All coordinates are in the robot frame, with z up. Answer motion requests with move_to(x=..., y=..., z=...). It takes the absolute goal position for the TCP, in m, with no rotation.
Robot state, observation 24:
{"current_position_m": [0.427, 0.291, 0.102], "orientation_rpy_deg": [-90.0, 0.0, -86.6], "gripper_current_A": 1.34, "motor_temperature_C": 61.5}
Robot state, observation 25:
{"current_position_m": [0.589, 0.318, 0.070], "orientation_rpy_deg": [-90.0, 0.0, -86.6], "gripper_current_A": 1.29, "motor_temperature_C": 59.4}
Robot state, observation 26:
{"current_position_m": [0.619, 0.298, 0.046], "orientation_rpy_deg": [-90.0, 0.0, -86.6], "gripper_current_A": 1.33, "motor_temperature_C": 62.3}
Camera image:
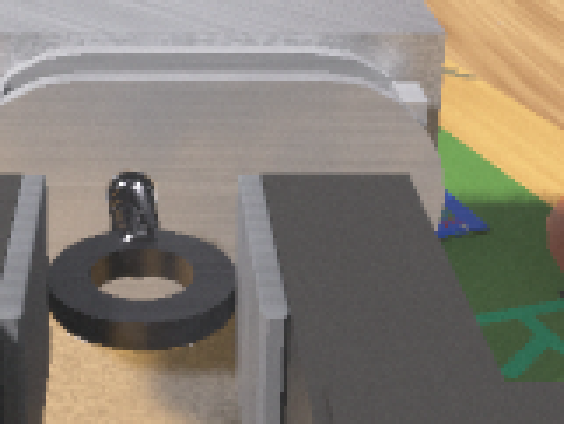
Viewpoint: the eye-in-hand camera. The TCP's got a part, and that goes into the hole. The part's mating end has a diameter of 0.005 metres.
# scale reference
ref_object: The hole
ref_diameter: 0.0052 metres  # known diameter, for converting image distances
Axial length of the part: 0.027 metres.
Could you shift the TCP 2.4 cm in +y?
move_to(x=0.619, y=0.322, z=0.046)

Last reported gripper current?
1.33 A
